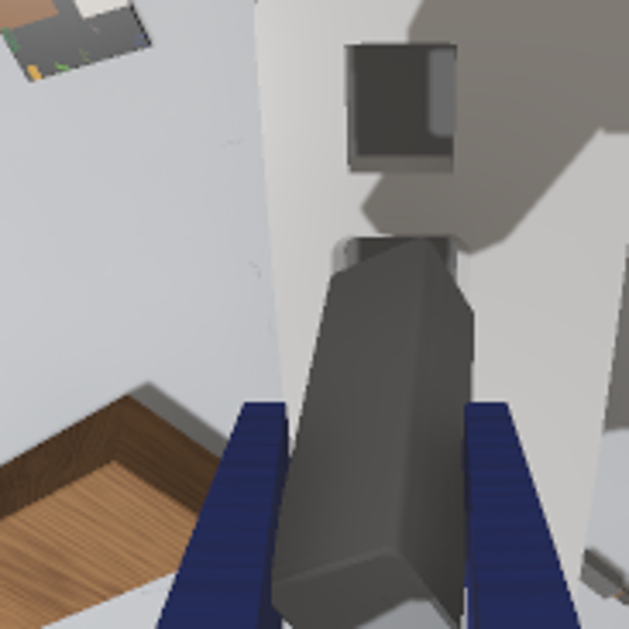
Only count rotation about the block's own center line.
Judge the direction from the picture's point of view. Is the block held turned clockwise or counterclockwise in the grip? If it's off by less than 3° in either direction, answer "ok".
Counterclockwise
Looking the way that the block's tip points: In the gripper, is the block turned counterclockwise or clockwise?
Counterclockwise
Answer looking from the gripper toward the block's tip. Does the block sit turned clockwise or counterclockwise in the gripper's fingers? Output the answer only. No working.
Counterclockwise
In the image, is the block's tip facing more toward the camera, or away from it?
Away
